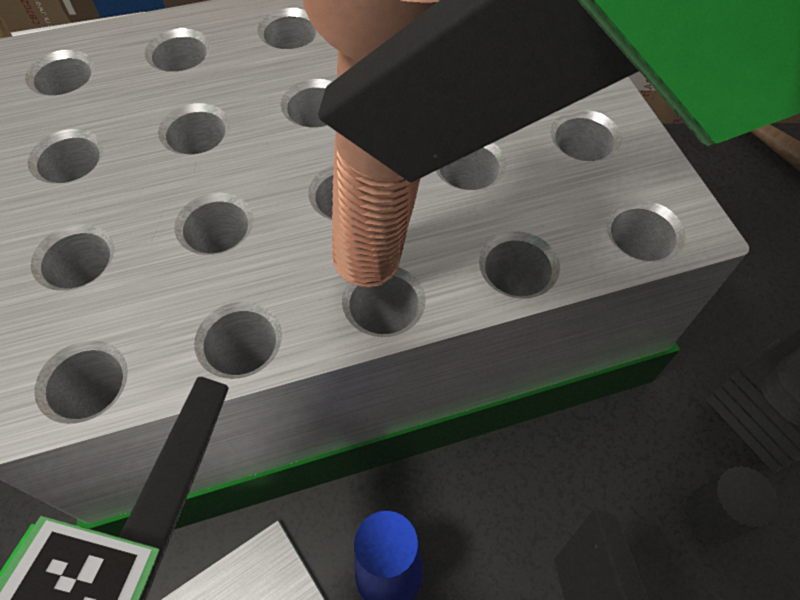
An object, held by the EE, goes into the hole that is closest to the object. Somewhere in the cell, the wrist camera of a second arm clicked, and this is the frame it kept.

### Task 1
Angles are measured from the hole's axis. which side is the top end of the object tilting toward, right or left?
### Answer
right
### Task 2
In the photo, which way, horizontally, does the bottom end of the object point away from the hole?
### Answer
Left
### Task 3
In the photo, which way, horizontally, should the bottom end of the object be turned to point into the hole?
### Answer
Right
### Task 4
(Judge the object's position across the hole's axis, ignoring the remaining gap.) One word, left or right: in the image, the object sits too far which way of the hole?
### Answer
left
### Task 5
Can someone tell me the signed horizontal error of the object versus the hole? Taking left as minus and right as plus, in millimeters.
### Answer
-4.4 mm
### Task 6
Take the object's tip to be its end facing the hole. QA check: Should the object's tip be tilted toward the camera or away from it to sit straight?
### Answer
The tip should be tilted 7.9° toward the camera.
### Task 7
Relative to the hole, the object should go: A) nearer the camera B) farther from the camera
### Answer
A
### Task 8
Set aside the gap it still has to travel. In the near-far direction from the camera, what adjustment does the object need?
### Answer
Move it nearer the camera.
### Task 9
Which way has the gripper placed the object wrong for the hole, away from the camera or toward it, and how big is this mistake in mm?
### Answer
Away from the camera, 9.4 mm.
